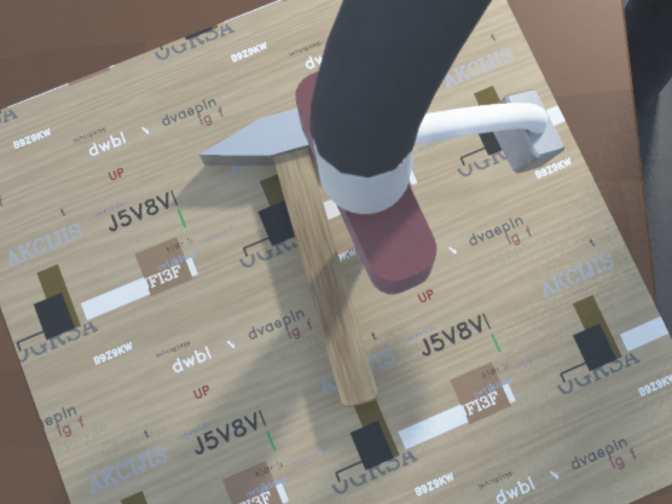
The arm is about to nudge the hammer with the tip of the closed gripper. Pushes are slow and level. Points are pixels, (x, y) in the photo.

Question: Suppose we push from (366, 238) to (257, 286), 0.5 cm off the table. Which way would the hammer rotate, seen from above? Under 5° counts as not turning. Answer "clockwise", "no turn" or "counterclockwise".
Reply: clockwise

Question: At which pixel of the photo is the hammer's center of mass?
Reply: (294, 149)
